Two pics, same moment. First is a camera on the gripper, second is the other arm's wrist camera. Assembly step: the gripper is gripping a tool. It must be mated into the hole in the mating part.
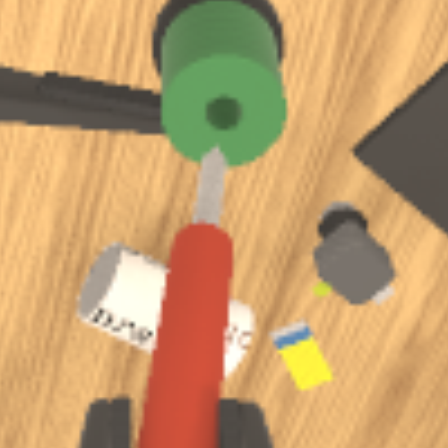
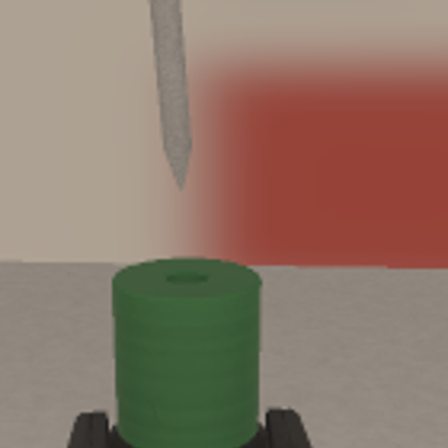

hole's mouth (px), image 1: (223, 114)
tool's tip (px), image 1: (216, 147)
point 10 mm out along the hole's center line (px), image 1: (226, 145)
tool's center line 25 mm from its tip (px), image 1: (205, 225)
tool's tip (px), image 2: (181, 189)
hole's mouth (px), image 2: (186, 276)
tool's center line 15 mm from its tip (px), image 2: (170, 67)
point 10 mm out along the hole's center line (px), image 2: (186, 202)
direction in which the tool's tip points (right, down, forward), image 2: [0.08, 0.89, 0.45]
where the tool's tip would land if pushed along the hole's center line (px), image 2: (182, 280)
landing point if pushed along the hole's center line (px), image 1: (213, 110)

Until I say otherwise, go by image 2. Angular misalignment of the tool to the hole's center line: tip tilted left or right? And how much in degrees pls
4° right

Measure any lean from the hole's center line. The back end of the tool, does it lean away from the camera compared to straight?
No

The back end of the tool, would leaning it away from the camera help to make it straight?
Yes

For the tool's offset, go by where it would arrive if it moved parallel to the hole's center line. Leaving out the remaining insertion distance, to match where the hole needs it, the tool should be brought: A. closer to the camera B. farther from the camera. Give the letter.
B

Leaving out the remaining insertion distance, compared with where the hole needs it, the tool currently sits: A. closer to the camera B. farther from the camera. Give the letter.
A

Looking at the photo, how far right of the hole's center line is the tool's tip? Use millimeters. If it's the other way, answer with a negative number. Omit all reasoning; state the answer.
-0.6
